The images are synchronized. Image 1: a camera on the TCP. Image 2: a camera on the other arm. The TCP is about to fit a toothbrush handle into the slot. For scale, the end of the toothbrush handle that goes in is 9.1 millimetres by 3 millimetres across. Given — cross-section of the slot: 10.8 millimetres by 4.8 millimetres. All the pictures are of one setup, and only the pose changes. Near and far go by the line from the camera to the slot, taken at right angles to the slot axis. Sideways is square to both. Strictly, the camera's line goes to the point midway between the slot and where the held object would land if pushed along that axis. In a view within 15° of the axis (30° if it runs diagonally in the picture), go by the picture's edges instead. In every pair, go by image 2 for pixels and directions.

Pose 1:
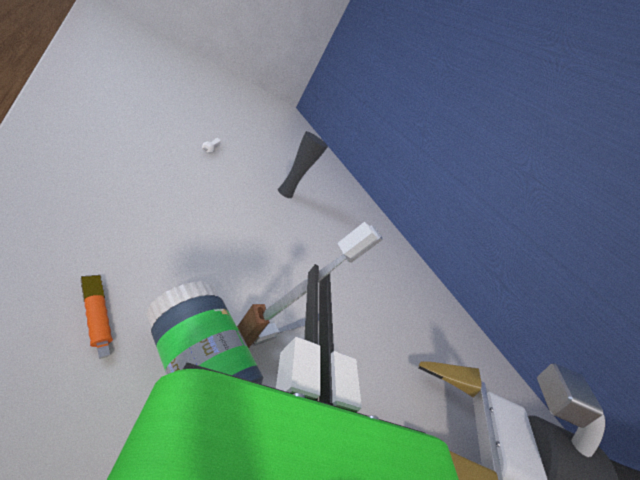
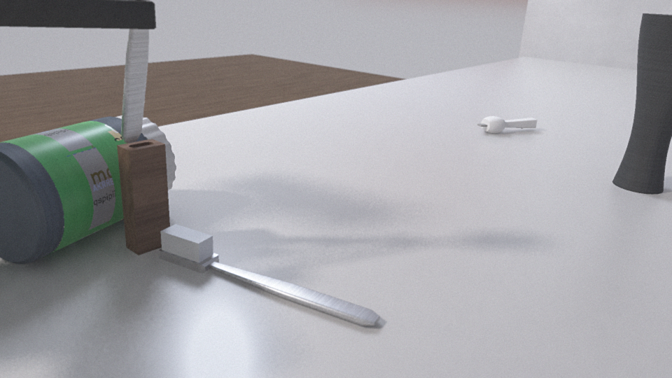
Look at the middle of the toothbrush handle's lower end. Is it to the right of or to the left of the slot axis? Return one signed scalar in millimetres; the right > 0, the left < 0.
-4

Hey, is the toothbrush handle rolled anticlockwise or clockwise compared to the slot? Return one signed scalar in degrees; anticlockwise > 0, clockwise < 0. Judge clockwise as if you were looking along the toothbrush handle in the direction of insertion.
3

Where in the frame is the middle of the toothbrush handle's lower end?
(130, 141)

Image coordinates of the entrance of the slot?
(141, 144)

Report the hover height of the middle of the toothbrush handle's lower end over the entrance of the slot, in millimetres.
3

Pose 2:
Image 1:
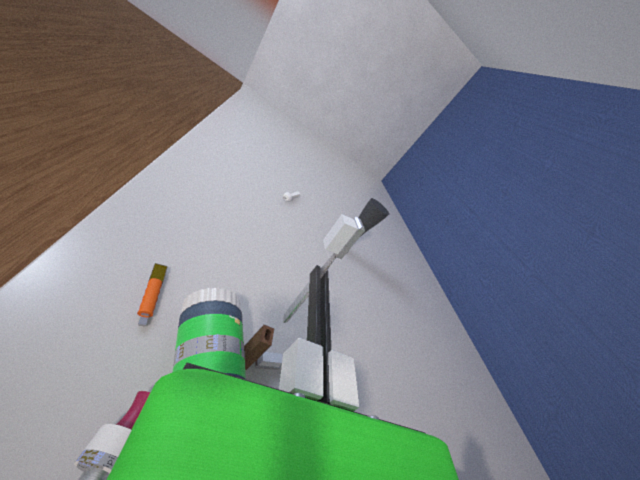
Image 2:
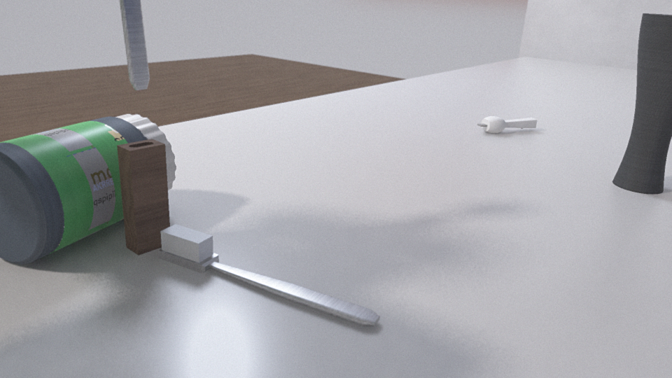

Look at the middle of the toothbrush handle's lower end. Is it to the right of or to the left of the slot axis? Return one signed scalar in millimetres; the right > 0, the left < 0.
1

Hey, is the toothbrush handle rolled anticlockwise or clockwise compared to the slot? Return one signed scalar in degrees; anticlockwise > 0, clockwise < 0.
9

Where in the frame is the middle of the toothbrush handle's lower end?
(140, 89)

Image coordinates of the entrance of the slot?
(141, 144)

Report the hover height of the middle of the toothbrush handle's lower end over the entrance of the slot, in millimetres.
24

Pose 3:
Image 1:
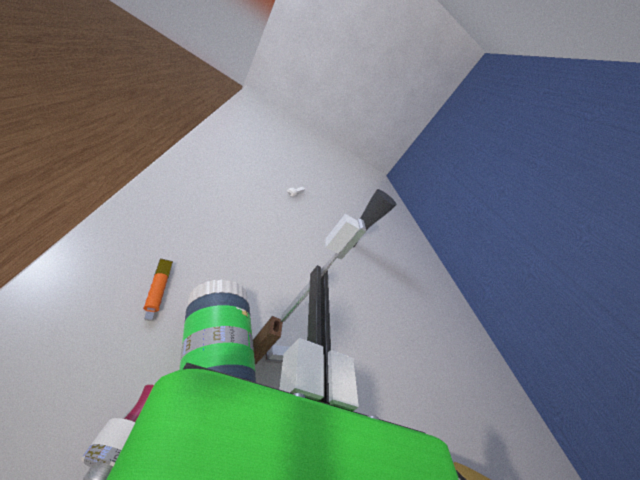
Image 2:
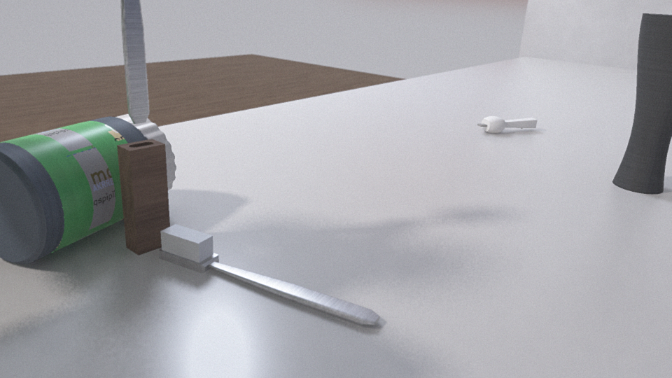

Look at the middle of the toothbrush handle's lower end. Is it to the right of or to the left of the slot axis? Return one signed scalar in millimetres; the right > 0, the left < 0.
0

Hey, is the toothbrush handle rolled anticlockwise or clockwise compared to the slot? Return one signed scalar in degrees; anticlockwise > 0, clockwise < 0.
0

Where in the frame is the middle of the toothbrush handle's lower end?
(139, 122)

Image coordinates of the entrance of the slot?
(141, 144)

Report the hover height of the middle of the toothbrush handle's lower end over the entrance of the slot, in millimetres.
10

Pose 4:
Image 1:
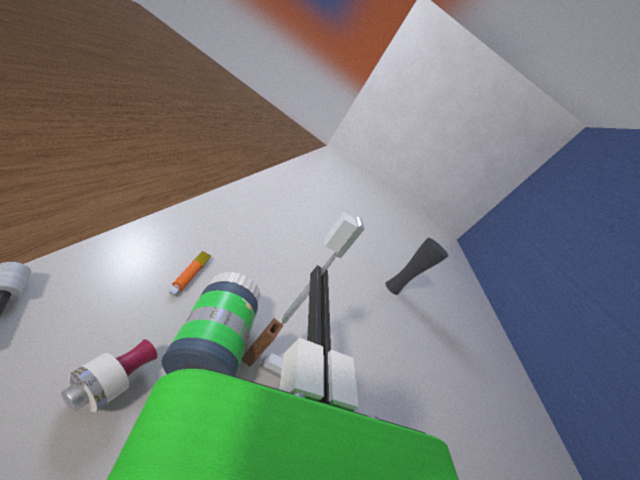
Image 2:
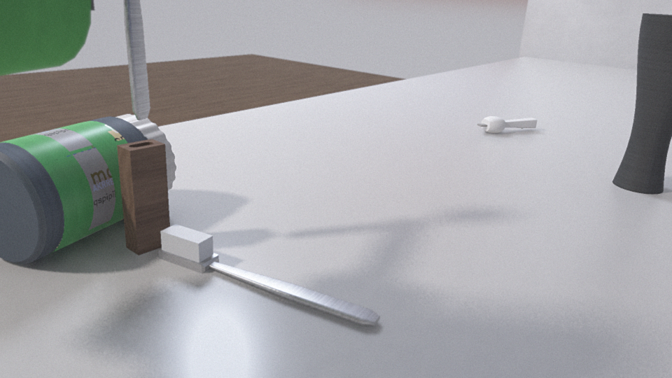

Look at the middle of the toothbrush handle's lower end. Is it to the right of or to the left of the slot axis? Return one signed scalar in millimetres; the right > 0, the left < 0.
1

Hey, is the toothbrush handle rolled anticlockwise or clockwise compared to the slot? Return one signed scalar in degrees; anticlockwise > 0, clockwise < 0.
22

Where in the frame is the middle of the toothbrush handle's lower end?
(142, 119)

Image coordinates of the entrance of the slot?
(141, 144)

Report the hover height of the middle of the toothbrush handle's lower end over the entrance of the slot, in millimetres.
11

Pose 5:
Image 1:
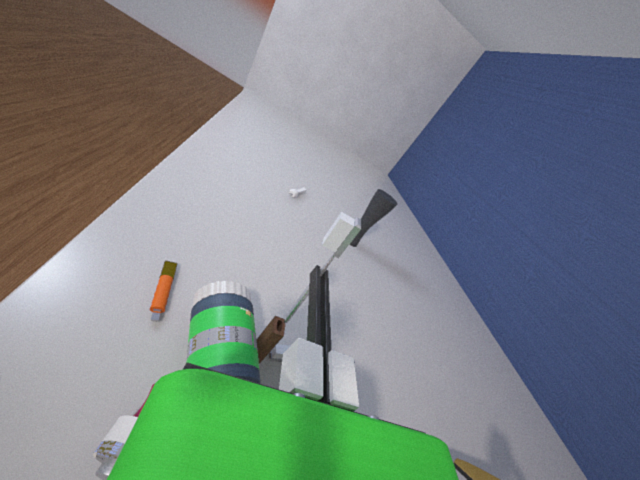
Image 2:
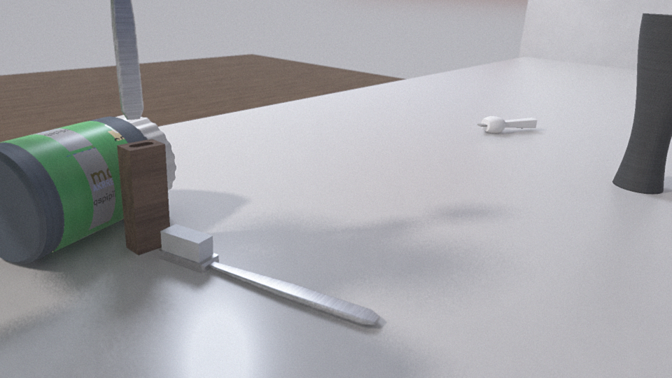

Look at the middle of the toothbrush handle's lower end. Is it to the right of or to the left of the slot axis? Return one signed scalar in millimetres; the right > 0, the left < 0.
-2

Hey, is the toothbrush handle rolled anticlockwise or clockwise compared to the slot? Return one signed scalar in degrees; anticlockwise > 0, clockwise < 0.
-9

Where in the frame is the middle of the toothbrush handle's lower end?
(133, 119)

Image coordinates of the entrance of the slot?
(141, 144)

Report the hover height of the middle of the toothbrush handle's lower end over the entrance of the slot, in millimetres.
11
